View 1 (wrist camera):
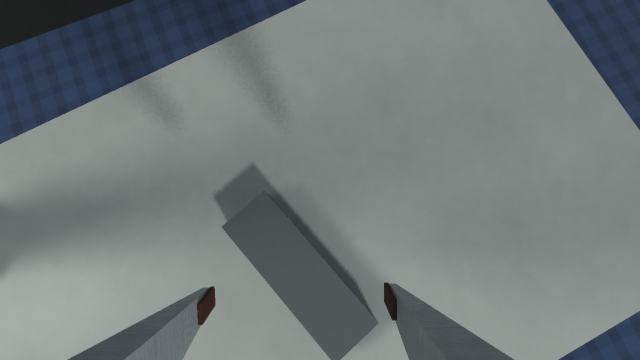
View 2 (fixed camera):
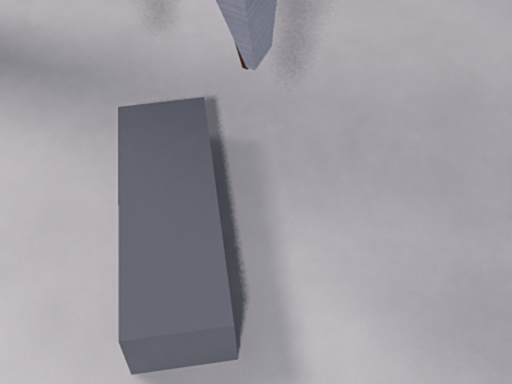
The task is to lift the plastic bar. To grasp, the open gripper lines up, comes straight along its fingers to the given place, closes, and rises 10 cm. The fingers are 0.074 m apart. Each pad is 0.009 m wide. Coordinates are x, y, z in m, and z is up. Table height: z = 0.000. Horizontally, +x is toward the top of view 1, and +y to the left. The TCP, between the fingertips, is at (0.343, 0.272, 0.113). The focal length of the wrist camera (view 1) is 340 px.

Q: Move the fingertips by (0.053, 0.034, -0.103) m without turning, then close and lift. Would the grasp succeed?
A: No.

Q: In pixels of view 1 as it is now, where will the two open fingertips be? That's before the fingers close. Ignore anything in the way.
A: (216, 200) and (312, 198)

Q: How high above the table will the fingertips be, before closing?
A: 0.010 m

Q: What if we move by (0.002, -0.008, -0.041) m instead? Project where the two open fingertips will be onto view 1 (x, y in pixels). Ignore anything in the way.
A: (252, 279) and (385, 276)

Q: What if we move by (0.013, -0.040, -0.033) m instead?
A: (308, 259) and (445, 256)

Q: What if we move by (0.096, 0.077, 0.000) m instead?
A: (69, 90) and (220, 87)

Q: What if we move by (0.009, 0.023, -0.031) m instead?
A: (191, 268) and (330, 265)
